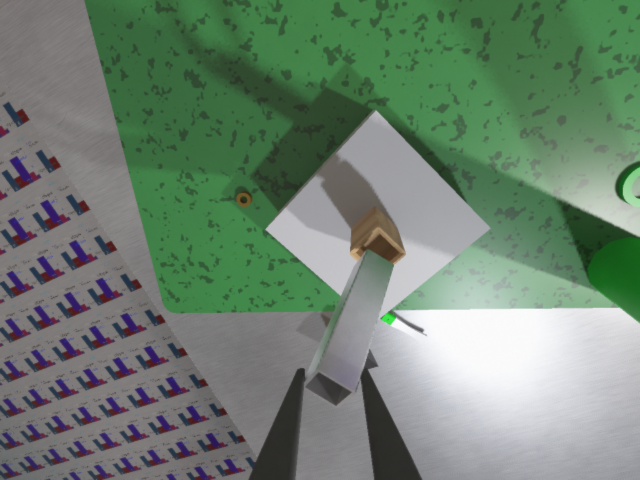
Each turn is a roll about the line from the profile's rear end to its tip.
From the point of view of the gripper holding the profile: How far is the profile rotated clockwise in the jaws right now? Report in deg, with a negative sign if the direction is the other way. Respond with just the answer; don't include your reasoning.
26.3
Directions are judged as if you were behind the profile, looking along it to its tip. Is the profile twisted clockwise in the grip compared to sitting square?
yes
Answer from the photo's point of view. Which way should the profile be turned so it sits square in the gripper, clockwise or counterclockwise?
counterclockwise
